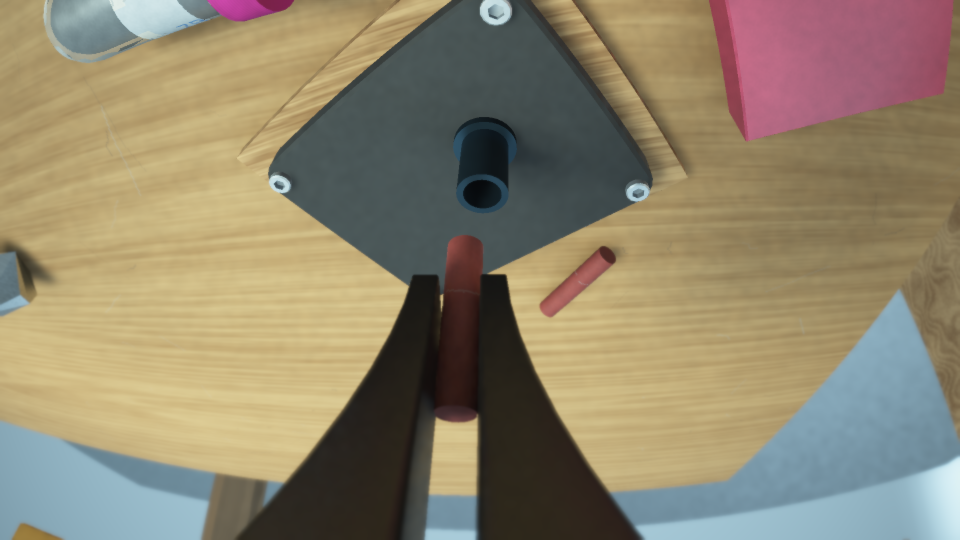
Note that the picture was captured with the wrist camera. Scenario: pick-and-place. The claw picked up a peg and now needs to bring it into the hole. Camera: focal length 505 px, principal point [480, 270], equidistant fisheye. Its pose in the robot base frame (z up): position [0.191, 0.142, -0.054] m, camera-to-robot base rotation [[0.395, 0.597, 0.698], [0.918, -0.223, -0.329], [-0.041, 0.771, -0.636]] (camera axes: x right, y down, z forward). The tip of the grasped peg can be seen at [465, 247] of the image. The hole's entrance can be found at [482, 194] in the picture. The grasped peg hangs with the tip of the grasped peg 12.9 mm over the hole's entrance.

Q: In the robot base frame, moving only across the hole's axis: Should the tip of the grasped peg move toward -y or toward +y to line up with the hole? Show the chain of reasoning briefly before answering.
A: Move to the right ≈ 2.8 mm, along [0.45, 0.89, 0.00]
Move further from the camera ≈ -3.3 mm, along [0.89, -0.45, 0.00]
y: 2.8 × 0.89 + -3.3 × -0.45 = 4.0 mm
Final answer: +y

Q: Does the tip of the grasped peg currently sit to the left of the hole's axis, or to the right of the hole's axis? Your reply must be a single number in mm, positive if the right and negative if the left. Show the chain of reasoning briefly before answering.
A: Leading end at [465, 247], hole at [482, 194]
Gap along the axis ≈ 12.9 mm
Pushed straight in, it lands at [469, 204]
Its miss has a component of 12.5 px to the left
Scale that way ≈ 4.51 px/mm
Offset = 12.5 / 4.51 = 2.8 mm
Final answer: -2.8

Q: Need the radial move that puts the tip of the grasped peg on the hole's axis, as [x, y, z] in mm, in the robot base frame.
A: [-1.7, 4.0, 0.0]

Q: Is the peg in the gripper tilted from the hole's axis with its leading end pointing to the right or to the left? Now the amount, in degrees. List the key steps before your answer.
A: Leading end at [465, 247]
30 mm back along its center line: [457, 377]
If it were straight, that would be at [455, 377]
The difference has a component of 2.0 px to the right
At about 5.83 px/mm, that's 2.0 / 5.83 = 0.3 mm
Its tail end leans asin(0.3 / 30) = 1° that way, so its leading end points to the left
Final answer: 1° left

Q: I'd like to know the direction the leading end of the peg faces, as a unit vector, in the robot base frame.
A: [-0.01, -0.01, -1.00]

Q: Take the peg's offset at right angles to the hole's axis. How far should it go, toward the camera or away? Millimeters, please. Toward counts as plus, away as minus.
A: +3.3 mm

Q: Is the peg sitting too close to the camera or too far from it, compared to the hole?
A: Too far
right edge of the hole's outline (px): [501, 195]
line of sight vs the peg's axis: 48°
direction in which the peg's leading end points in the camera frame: [0.03, -0.77, 0.63]
